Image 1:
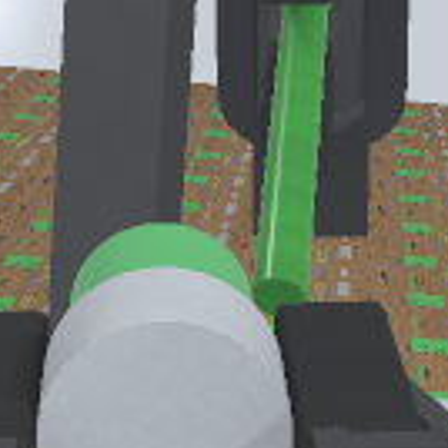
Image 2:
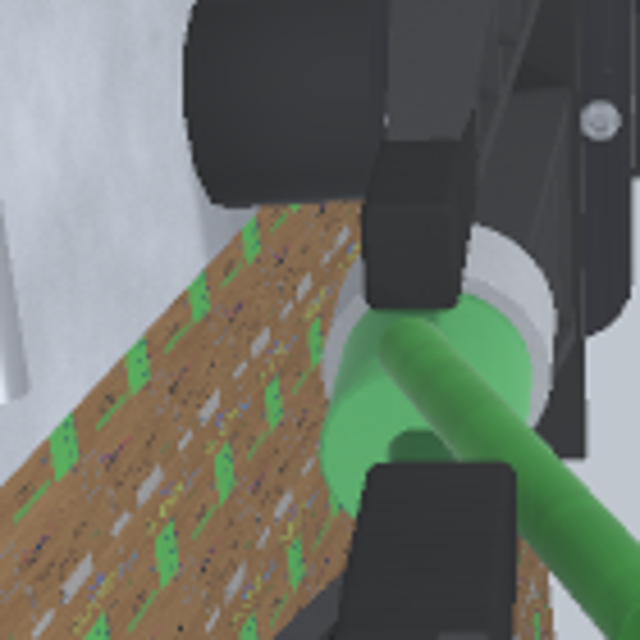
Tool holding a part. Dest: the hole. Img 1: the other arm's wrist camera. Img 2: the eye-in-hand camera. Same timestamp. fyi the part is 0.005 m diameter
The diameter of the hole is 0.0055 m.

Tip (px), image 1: (279, 298)
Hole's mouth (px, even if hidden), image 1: (161, 305)
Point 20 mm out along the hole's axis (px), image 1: (159, 224)
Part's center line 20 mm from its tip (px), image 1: (292, 154)
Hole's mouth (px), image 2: (421, 458)
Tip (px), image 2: (409, 348)
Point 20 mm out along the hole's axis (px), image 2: (394, 606)
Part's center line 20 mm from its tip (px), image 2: (489, 439)
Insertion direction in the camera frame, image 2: [0.00, -0.40, 0.91]
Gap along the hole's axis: 1.5 mm
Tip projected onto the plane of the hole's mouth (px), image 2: (411, 338)
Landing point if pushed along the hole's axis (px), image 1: (280, 305)

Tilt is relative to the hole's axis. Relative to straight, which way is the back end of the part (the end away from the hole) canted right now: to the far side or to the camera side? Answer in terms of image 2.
Camera side

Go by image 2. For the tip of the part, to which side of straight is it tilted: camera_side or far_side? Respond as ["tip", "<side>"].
["tip", "far_side"]

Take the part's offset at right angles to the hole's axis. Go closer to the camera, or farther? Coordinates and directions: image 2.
Farther.

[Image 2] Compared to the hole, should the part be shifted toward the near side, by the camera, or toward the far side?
Toward the far side, 10.1 mm.

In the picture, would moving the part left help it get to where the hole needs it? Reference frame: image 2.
No

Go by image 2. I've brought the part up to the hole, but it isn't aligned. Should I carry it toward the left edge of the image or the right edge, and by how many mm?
The right edge, 2.5 mm

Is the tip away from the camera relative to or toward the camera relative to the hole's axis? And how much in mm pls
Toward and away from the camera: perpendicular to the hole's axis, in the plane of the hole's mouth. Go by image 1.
Away, 1.2 mm

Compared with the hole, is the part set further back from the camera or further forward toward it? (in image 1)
Further back
